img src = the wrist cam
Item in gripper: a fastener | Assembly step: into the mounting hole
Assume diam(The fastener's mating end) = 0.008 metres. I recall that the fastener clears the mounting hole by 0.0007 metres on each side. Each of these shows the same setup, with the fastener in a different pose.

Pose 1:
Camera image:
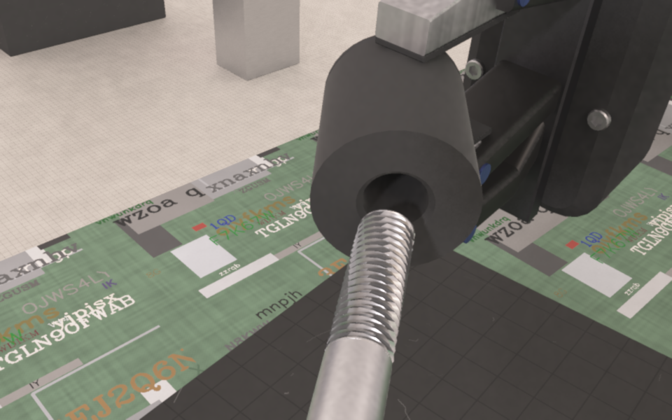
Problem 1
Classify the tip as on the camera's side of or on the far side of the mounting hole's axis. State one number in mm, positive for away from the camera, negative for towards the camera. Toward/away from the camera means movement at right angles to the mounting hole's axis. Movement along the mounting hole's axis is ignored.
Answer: +2

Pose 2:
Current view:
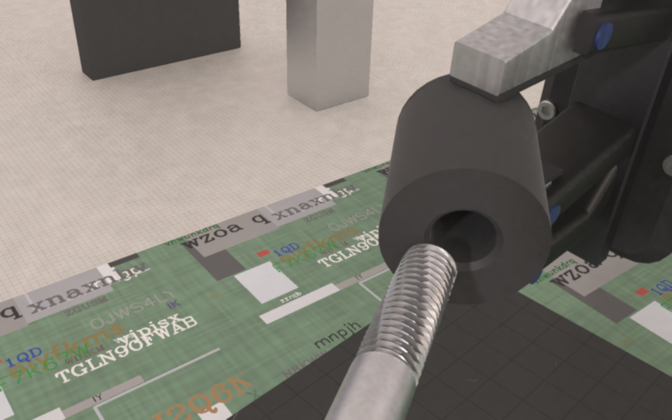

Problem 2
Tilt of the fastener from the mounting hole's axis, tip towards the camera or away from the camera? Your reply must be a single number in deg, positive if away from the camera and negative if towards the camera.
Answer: +5

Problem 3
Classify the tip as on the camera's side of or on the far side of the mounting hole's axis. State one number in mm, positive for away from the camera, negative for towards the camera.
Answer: +2

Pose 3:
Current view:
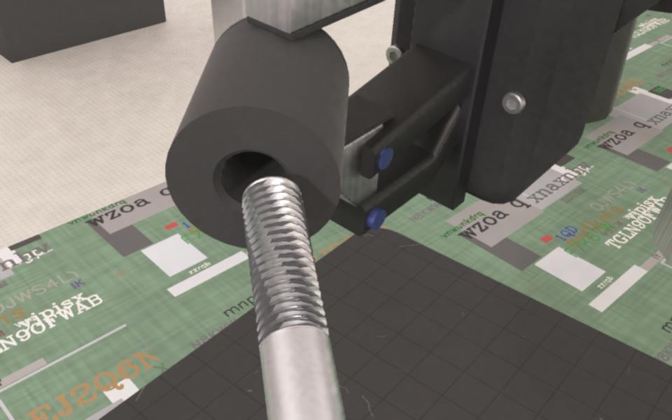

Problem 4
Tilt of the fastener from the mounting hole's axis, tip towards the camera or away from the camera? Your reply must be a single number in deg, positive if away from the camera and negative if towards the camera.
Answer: -6

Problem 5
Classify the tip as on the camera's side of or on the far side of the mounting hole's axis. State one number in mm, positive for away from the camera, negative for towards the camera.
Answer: -1

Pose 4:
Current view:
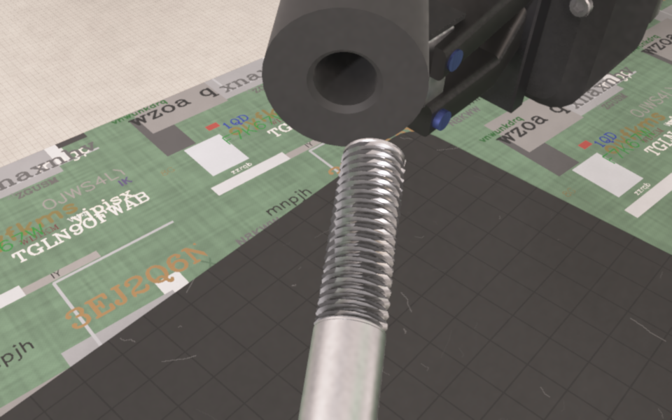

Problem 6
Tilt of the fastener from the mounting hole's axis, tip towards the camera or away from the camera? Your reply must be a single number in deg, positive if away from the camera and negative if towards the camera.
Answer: -12

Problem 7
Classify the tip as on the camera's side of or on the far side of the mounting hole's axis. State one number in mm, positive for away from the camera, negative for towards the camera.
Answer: -3

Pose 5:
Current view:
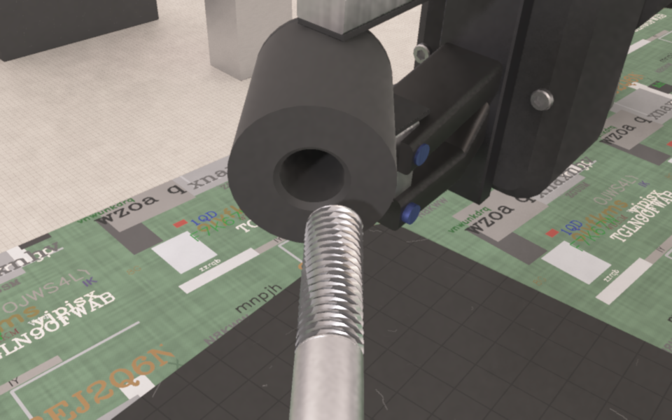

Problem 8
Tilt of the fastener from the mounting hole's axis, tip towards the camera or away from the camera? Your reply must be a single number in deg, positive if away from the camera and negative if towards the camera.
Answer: 0

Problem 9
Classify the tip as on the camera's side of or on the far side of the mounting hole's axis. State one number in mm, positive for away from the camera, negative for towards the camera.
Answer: +3

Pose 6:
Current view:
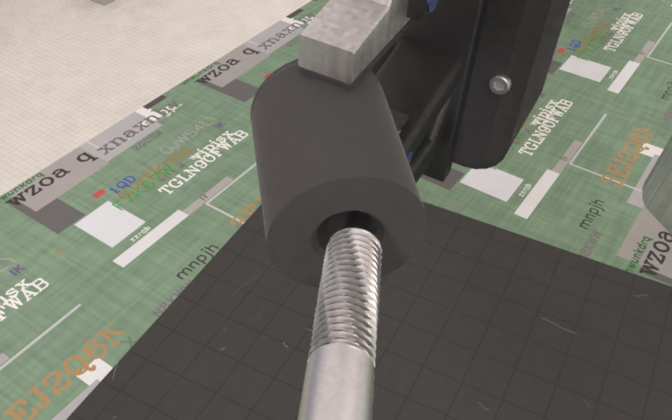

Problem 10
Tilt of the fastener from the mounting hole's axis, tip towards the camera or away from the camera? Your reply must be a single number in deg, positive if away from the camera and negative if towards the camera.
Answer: +15

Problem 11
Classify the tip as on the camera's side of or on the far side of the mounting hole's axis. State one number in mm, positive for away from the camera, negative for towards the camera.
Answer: -2

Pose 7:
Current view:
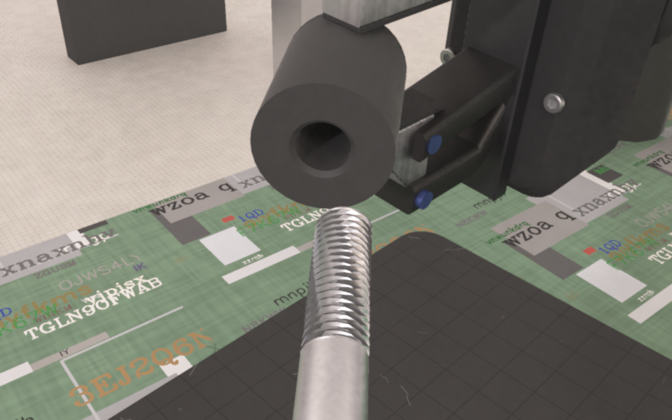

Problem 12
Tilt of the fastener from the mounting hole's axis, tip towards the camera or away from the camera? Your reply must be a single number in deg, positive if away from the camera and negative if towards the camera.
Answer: 0

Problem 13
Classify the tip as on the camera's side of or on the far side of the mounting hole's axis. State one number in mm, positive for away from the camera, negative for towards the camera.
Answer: -2

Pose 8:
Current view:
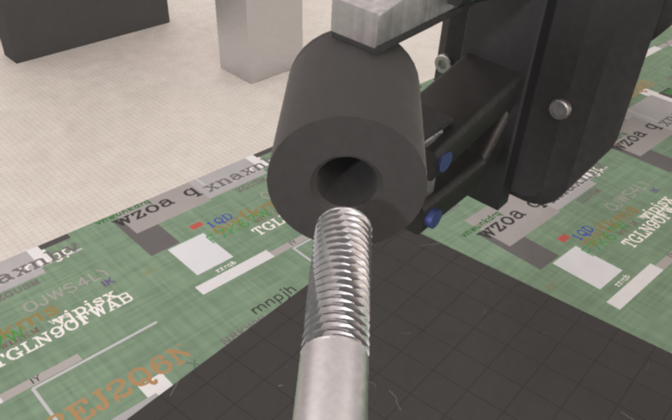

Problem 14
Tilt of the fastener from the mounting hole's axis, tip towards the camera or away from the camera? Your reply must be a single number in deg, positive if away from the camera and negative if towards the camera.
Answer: 0

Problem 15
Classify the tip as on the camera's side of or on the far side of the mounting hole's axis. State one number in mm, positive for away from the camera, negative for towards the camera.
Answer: 0
